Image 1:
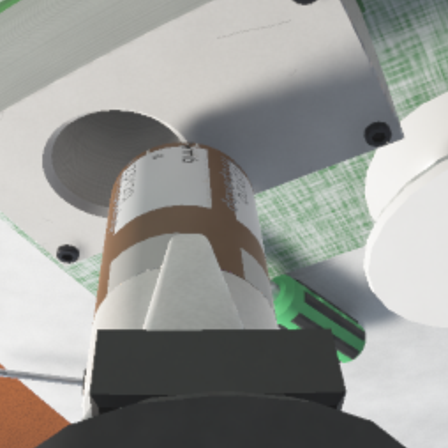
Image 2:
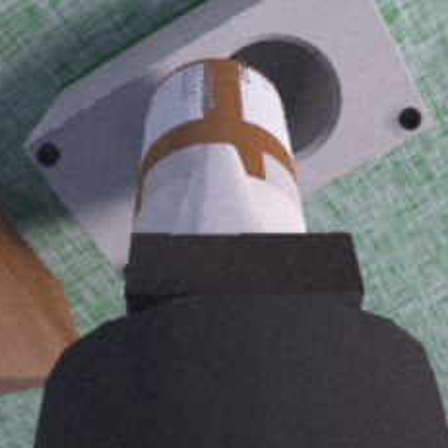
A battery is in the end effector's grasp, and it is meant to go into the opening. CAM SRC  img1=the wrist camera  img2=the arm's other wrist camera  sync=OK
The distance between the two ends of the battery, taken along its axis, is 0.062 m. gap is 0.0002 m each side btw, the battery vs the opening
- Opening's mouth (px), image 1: (118, 168)
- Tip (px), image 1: (182, 205)
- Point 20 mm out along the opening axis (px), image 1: (111, 232)
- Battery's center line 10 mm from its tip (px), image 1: (183, 230)
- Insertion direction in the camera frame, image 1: [0.02, -0.78, 0.63]
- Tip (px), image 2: (215, 117)
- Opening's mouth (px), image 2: (272, 103)
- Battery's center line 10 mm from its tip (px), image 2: (216, 140)
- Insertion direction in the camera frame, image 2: [-0.02, -0.36, 0.93]
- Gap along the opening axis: 12 mm
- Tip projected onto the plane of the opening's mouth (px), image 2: (213, 103)
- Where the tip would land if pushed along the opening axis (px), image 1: (183, 169)
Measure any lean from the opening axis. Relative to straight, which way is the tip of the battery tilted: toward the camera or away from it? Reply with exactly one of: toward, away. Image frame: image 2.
toward
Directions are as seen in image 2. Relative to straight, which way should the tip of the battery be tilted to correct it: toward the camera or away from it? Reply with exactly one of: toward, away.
away
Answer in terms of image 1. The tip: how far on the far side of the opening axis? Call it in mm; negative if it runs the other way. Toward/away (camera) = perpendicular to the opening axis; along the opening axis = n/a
-1
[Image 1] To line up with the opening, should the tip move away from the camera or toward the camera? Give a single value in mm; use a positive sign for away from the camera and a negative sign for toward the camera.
1
